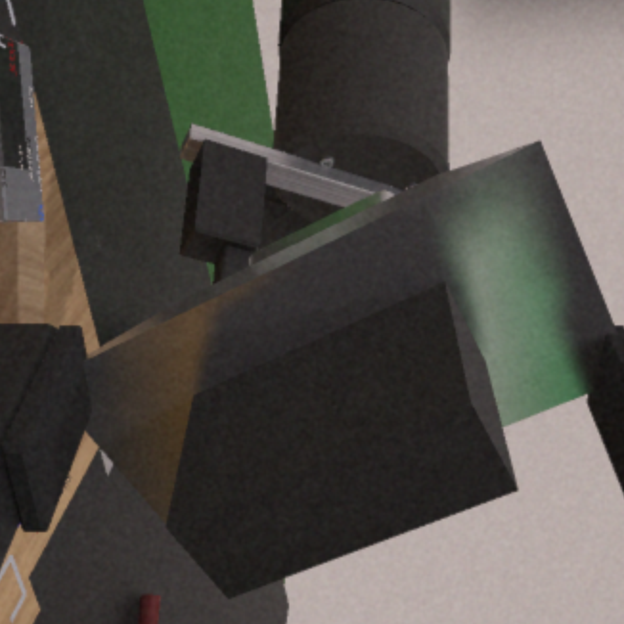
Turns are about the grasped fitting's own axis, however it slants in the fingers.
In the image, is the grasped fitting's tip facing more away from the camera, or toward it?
Away
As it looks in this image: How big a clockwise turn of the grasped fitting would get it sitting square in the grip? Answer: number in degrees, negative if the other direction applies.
28
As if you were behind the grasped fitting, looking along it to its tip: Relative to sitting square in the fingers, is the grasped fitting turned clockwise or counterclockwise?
Counterclockwise
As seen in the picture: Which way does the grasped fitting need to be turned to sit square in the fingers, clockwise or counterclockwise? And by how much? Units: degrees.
28 deg clockwise
